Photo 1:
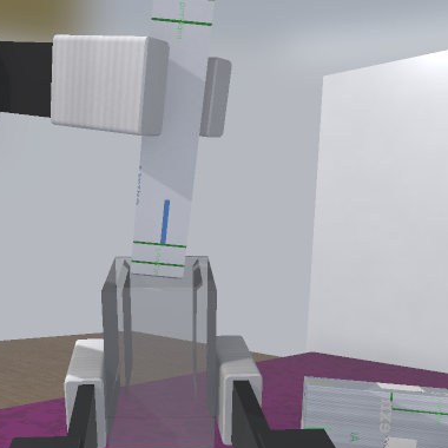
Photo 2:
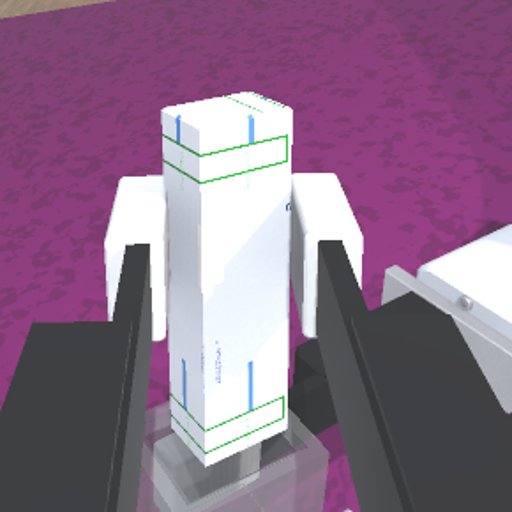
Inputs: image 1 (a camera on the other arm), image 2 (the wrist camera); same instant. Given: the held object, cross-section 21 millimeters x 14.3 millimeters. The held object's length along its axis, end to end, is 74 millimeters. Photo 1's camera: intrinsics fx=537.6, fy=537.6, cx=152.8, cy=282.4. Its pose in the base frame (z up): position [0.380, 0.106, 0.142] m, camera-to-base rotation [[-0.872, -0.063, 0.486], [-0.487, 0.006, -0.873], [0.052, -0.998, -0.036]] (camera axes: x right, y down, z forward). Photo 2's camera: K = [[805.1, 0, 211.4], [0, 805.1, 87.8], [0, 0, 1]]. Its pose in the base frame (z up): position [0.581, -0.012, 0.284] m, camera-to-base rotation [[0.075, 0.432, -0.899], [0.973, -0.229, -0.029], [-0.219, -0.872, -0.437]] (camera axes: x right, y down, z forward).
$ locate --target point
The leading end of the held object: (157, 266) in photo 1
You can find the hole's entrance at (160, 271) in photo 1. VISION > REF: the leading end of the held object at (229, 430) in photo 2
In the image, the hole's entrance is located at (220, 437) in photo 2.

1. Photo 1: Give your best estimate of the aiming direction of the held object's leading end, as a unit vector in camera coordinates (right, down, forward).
[-0.09, 0.95, 0.31]

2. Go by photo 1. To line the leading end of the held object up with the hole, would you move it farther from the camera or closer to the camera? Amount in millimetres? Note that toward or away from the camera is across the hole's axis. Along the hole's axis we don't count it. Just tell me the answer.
farther, 1.6 mm

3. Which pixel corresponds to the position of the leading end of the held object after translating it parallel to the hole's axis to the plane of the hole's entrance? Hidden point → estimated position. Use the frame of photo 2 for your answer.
(228, 437)

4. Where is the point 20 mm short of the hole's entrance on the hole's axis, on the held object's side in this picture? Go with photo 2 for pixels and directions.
(224, 364)

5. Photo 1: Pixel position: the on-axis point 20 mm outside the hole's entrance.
(159, 203)

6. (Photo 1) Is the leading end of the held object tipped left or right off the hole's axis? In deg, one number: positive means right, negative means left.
-6

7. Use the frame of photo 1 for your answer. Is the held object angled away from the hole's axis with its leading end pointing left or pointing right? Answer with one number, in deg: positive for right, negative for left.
-6

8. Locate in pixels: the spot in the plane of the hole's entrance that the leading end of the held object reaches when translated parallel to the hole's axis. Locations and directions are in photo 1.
(157, 273)

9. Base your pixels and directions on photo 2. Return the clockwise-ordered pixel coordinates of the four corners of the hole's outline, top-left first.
(144, 429), (245, 387), (297, 445), (190, 496)

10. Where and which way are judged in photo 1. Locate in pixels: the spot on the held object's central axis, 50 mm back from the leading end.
(175, 83)

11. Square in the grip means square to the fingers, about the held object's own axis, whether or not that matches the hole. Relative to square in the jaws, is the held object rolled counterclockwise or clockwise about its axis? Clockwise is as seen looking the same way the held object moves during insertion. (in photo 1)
counterclockwise

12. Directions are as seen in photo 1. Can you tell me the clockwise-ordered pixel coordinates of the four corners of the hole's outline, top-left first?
(129, 260), (193, 259), (196, 285), (121, 285)

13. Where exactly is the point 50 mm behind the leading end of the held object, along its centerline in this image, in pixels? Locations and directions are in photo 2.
(227, 221)
